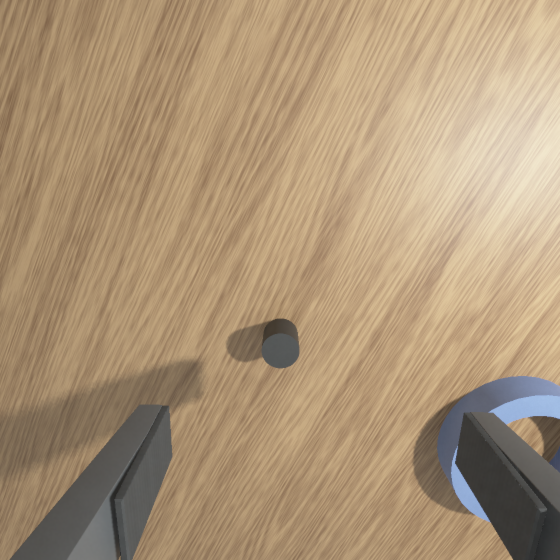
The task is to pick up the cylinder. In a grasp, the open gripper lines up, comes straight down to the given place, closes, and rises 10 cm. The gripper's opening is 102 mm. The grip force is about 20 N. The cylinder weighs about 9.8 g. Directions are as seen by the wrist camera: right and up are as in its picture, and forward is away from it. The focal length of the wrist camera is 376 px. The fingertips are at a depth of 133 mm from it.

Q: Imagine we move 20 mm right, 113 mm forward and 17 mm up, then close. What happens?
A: It's held firmly, and lifts cleanly.

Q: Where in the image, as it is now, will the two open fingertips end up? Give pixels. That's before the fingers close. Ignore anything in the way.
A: (251, 336) and (407, 340)

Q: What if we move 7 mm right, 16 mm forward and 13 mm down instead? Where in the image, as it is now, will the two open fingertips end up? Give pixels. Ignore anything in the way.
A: (201, 447) and (457, 453)

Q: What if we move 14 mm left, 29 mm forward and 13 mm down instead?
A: (159, 434) and (395, 439)
